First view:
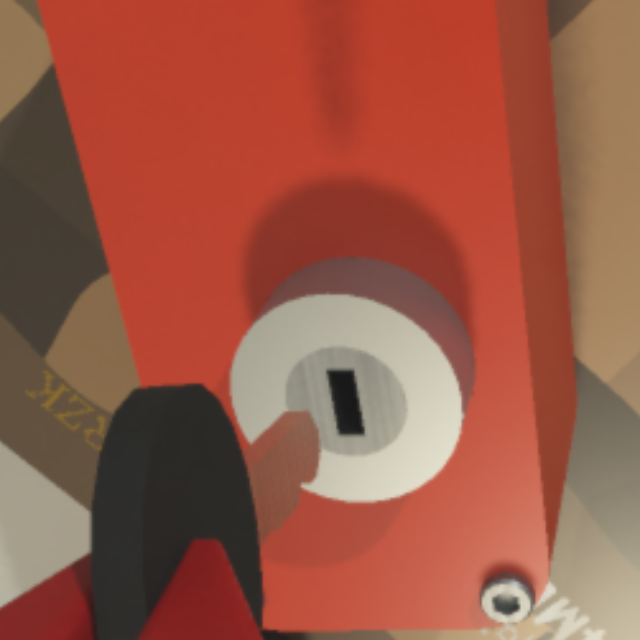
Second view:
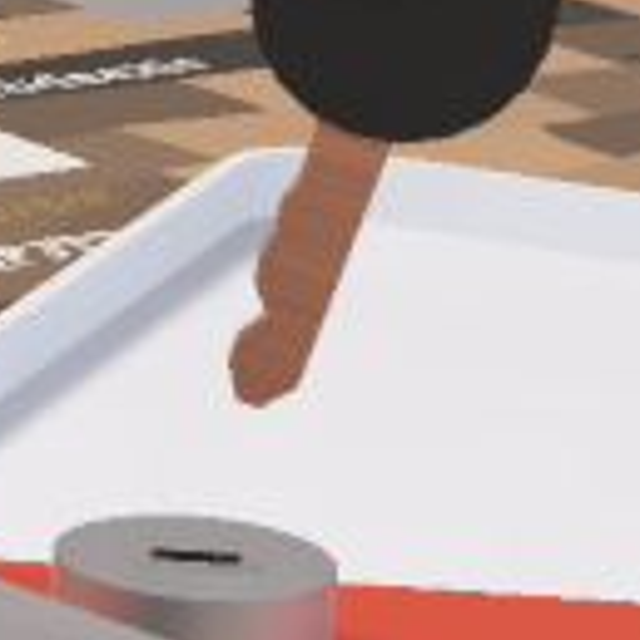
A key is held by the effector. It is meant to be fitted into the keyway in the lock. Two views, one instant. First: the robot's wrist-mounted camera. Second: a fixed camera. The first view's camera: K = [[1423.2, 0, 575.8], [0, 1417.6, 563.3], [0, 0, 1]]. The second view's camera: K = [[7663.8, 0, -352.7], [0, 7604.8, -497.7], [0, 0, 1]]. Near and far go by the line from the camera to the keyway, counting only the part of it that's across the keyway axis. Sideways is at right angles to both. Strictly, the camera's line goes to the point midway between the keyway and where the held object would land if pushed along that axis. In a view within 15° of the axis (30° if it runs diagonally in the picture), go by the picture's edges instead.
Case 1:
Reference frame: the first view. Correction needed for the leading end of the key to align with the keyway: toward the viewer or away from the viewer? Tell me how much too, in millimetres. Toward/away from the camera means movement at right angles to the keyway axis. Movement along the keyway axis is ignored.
Away, 3.1 mm

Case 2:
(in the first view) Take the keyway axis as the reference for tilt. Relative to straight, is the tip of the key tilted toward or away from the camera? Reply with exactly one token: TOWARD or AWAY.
AWAY

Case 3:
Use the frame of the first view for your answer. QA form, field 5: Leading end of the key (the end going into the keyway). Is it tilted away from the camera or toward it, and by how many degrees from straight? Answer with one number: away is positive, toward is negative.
15°

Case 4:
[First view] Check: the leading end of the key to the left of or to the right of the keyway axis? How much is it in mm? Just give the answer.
Left, 1.8 mm
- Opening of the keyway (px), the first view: (346, 402)
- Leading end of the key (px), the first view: (308, 440)
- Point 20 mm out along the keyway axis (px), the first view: (301, 501)
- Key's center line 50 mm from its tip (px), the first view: (141, 623)
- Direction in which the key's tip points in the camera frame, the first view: [0.03, -0.32, 0.95]
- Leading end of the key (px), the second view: (247, 400)
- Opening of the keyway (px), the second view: (195, 557)
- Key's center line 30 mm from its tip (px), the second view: (364, 94)
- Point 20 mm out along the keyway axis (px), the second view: (210, 339)
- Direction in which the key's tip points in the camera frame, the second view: [-0.32, 0.92, 0.23]
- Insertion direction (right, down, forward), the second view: [-0.06, 0.98, 0.17]
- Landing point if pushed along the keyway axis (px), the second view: (235, 559)
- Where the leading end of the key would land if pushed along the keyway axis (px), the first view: (340, 372)

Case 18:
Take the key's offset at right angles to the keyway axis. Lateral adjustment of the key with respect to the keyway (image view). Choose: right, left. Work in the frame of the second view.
Left

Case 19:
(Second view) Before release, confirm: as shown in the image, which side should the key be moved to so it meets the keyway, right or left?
Left
